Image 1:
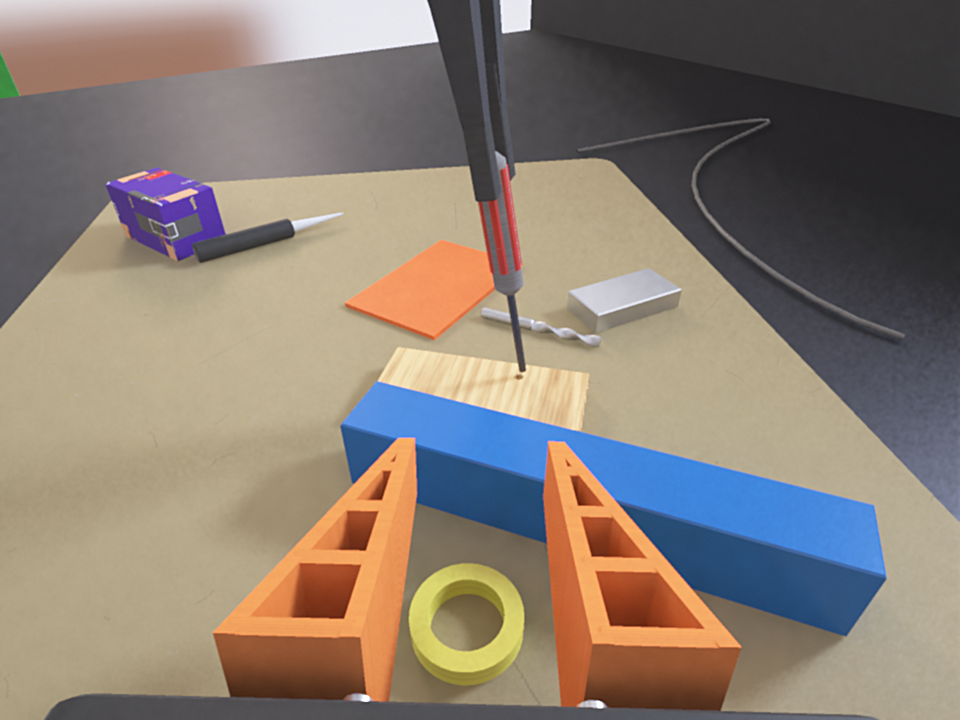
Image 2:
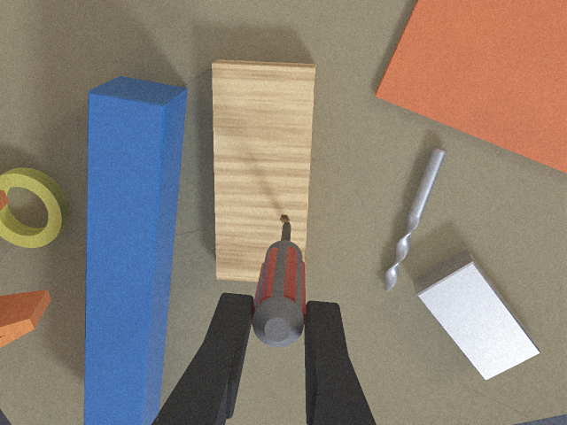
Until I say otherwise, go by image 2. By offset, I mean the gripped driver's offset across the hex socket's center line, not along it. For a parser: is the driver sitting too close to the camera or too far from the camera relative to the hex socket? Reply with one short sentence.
It is too far from the camera.
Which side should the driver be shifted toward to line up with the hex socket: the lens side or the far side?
the lens side
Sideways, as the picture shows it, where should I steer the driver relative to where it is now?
Further left
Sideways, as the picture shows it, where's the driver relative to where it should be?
Too far right
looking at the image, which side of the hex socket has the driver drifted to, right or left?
right
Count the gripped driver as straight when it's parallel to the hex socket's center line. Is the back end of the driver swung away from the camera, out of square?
No
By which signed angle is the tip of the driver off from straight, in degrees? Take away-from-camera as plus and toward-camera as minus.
+11°
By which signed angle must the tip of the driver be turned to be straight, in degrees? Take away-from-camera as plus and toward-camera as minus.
-11°
